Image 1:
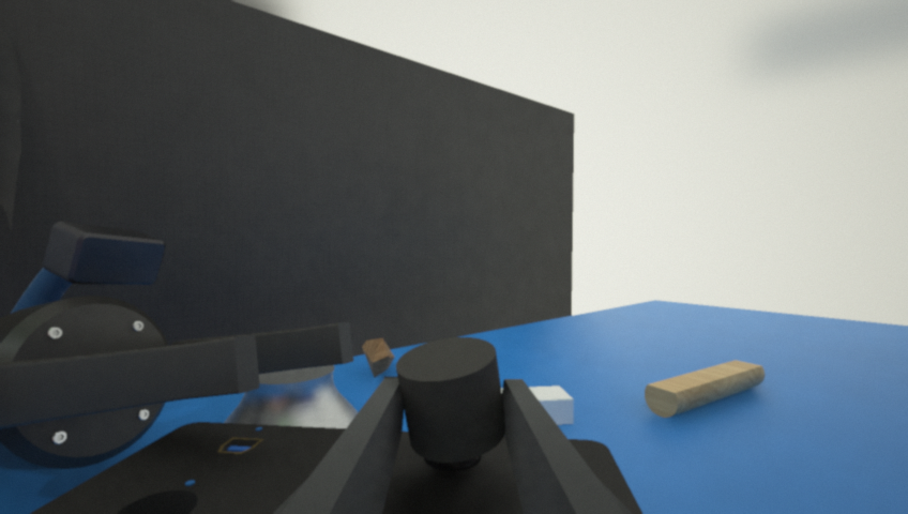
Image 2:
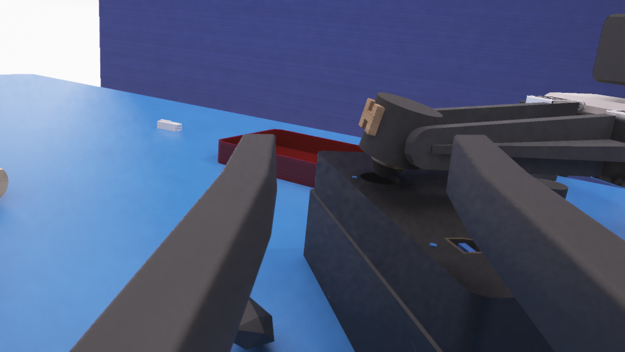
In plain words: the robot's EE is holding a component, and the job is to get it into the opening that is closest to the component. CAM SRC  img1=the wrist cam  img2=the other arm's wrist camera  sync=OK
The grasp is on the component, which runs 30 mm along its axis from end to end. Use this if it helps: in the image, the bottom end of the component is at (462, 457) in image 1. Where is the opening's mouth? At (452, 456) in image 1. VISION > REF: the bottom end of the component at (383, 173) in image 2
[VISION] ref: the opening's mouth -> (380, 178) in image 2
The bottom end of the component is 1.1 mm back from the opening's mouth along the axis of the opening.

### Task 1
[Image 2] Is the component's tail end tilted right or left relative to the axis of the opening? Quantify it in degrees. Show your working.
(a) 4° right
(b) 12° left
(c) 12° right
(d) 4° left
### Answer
Lower end at (383, 173)
20 mm back along its center line: (400, 128)
If it were straight, that would be at (390, 125)
The difference has a component of 10.7 px right
At about 2.57 px/mm, that's 10.7 / 2.57 = 4.2 mm
Its tail end leans asin(4.2 / 20) = 12° that way, so its lower end points left
Answer: c
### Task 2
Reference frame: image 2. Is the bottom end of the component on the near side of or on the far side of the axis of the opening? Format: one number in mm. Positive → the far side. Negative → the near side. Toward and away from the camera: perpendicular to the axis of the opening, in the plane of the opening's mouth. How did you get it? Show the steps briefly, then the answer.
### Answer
Image 2: lower end at (383, 173), opening at (380, 178)
Image 1: lower end at (462, 457), opening at (452, 456)
Let g be the gap along the axis, d the offset away from image 2's camera, and s the offset to the right in image 2
s ≈ 0.9 mm
In image 2 it looks 2.0 mm out along the axis: 0.97 g + 0.26 d = 2.0
In image 1 it looks 2.8 mm across the axis (right is positive): 0.86 d - 0.51 s = 2.8
Solving: g = 1.0 mm, d = 3.8 mm
Answer: 3.8
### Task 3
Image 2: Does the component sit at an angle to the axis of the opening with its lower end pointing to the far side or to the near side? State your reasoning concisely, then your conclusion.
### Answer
If it were straight, the component would be seen about 76° from end-on
It's seen about 73° from end-on
Its tail end leans 76 - 73 = 3° to the near side, so its lower end points to the far side
Answer: Far side
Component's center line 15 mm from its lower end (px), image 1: (454, 408)
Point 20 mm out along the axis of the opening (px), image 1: (452, 386)
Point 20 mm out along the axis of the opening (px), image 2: (387, 129)
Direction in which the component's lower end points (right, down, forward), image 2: [-0.29, 0.89, 0.34]
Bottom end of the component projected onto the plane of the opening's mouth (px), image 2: (382, 176)
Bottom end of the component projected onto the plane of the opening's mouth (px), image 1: (462, 461)
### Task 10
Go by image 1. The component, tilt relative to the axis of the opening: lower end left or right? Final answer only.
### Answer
Right
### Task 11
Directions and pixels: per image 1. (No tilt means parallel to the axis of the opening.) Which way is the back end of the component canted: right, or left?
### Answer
It's canted left.
